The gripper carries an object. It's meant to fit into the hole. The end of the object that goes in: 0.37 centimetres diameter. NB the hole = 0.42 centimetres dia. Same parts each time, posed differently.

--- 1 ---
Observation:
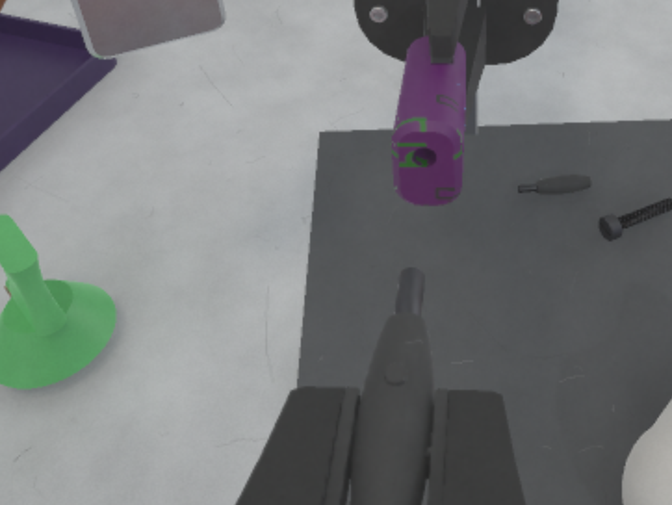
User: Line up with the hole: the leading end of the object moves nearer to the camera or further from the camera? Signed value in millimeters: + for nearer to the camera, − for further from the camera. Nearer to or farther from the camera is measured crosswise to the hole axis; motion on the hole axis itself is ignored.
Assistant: 0.0

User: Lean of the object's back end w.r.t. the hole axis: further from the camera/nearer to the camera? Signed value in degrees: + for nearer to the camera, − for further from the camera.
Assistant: 0

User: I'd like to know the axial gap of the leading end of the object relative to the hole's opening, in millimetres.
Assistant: 26.3 mm

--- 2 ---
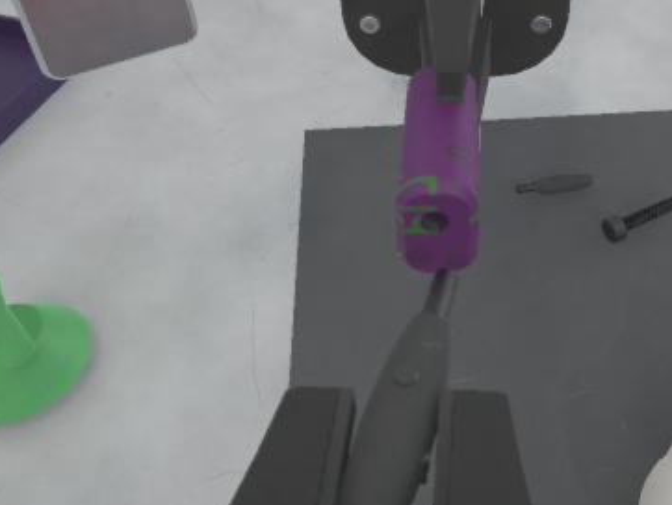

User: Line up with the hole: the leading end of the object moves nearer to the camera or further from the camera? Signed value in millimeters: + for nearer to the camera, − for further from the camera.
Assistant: 4.0

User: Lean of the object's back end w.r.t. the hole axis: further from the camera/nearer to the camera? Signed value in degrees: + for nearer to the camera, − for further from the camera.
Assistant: 0

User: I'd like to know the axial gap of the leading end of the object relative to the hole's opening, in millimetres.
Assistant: 6.3 mm

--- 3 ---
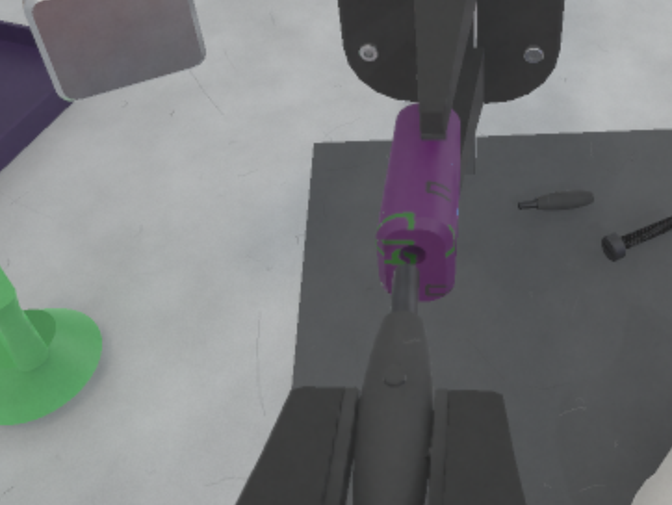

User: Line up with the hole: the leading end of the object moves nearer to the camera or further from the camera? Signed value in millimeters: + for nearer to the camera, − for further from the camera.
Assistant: -5.6

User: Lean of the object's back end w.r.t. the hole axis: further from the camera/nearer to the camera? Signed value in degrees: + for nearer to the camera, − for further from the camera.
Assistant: 0

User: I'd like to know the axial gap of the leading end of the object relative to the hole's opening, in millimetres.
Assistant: 8.4 mm

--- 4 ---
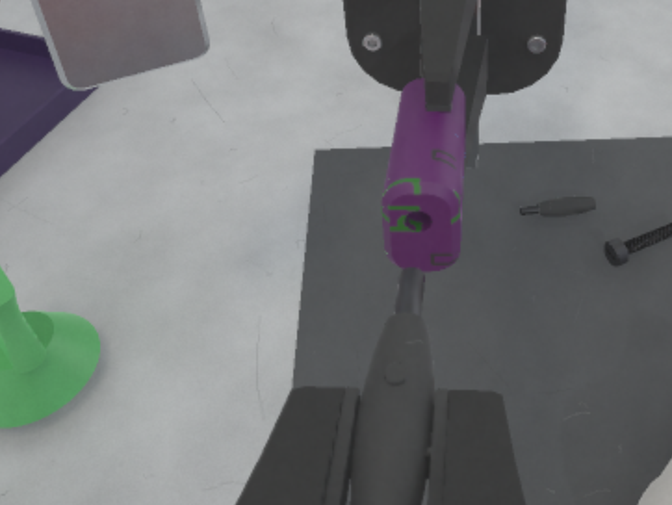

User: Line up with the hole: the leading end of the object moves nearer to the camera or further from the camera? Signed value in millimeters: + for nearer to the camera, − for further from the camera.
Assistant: 0.0

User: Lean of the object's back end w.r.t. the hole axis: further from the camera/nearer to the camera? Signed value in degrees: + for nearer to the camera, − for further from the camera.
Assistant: 0

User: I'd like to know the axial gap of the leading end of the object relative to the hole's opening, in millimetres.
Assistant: 10.9 mm

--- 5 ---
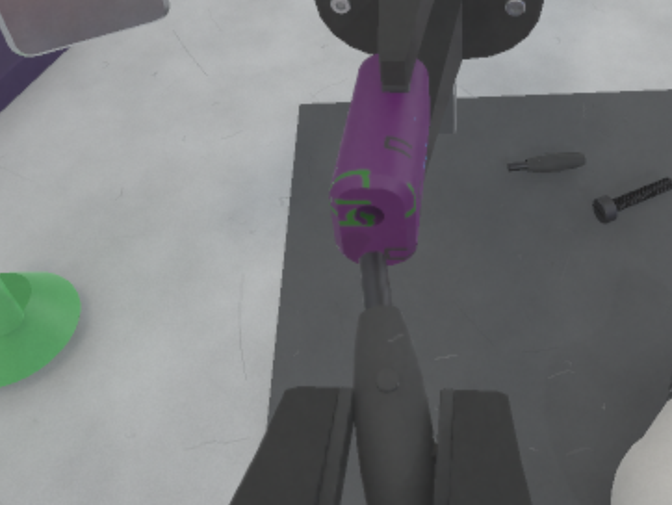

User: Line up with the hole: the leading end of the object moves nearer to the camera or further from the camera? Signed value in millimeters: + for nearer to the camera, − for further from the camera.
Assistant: 2.3

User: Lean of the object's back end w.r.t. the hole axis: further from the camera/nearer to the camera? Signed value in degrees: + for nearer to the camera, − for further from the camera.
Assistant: -5

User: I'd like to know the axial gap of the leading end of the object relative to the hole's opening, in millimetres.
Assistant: 5.4 mm

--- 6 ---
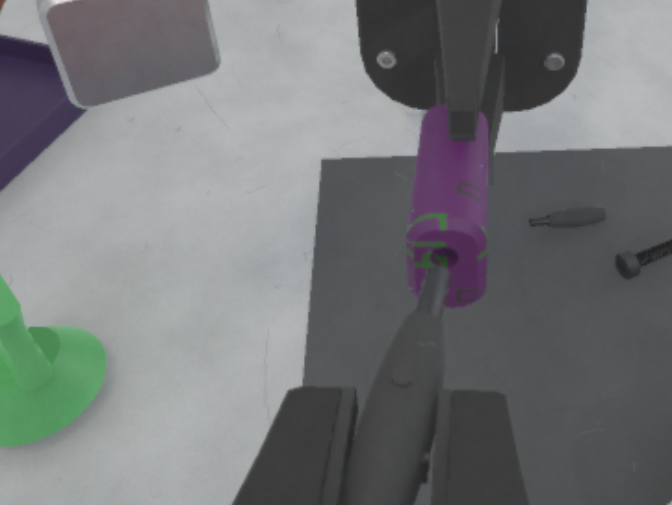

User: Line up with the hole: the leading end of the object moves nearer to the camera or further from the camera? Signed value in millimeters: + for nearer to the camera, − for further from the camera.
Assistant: -2.6

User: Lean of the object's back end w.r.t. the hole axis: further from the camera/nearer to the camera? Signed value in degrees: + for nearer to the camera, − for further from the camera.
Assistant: -3

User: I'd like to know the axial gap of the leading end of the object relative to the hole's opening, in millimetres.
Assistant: 5.7 mm

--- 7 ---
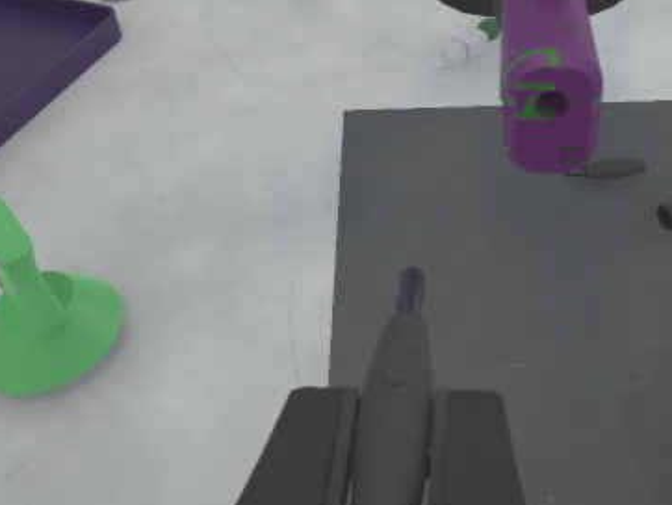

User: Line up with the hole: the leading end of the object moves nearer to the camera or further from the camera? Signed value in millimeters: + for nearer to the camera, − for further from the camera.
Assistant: 27.8

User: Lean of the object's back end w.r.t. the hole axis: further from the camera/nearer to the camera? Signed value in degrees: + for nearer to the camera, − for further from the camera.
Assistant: 1

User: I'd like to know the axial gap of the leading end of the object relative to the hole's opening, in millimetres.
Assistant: 2.5 mm

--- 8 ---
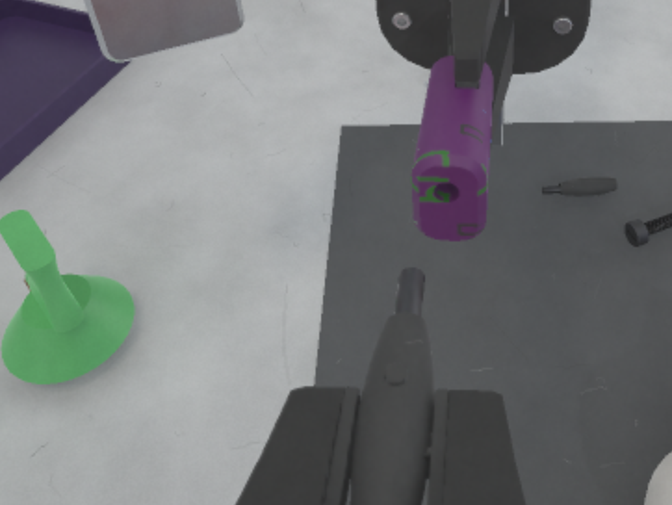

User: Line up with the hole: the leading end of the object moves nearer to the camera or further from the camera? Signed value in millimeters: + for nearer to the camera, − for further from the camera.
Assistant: 0.5

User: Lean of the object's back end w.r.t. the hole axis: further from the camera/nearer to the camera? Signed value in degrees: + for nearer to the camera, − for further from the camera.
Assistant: 2

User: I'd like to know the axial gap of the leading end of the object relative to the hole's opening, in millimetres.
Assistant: 17.1 mm
